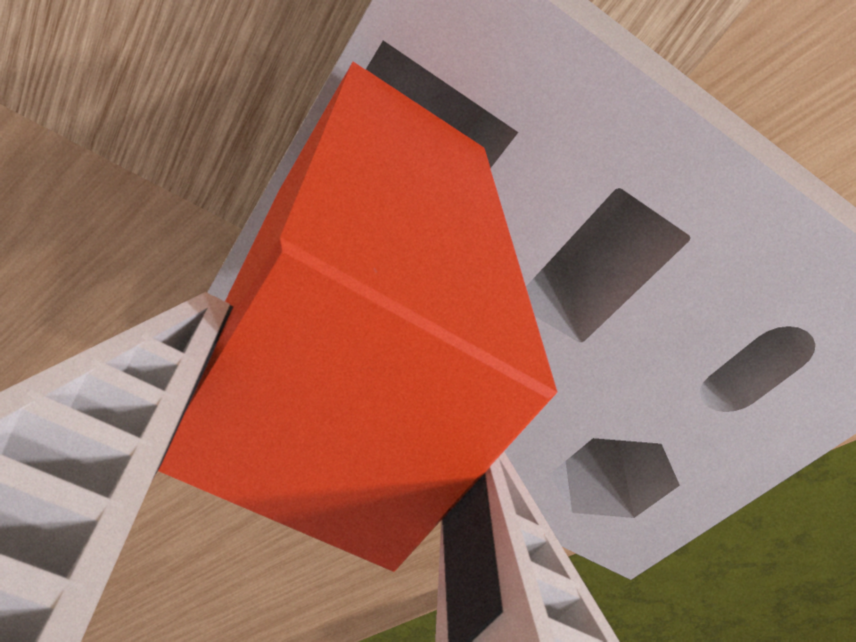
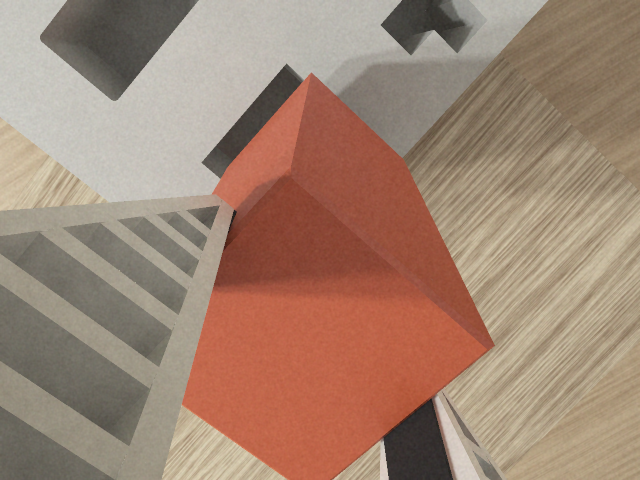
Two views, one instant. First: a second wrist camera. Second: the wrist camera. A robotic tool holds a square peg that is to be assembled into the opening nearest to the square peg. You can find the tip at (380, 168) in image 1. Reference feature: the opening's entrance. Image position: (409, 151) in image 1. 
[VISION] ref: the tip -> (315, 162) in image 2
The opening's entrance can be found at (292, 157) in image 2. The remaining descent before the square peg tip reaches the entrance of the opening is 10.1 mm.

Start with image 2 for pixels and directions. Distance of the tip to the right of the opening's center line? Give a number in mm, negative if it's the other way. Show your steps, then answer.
Tip at (315, 162), opening at (292, 157)
Gap along the axis ≈ 10.1 mm
Pushed straight in, it lands at (313, 158)
Its miss has a component of 21.1 px to the right
Scale that way ≈ 2.88 px/mm
Offset = 21.1 / 2.88 = 7.3 mm
Answer: +7.3
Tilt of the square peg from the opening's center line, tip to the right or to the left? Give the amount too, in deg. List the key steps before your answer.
Tip at (315, 162)
50 mm back along its center line: (312, 212)
If it were straight, that would be at (332, 192)
The difference has a component of 19.5 px to the left
At about 3.98 px/mm, that's 19.5 / 3.98 = 4.9 mm
Its tail end leans asin(4.9 / 50) = 6° that way, so its tip points to the right
Answer: 6 deg right
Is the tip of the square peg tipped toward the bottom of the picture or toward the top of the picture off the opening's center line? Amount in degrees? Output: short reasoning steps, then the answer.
Tip at (315, 162)
50 mm back along its center line: (312, 212)
If it were straight, that would be at (332, 192)
The difference has a component of 20.8 px toward the bottom of the picture
At about 3.92 px/mm, that's 20.8 / 3.92 = 5.3 mm
Its tail end leans asin(5.3 / 50) = 6° that way, so its tip points toward the top of the picture
Answer: 6 deg up
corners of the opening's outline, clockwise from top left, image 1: (382, 39), (518, 132), (431, 244), (306, 169)
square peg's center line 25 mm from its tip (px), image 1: (375, 200)
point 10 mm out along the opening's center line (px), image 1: (406, 166)
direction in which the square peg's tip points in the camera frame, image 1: [-0.02, -0.50, 0.87]
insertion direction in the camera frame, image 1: [0.06, -0.60, 0.80]
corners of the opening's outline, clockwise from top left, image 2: (286, 63), (381, 152), (297, 243), (201, 162)
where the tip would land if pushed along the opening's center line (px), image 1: (384, 153)
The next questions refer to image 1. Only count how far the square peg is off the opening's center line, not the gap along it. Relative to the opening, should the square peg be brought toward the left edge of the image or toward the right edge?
It should be brought toward the right edge.
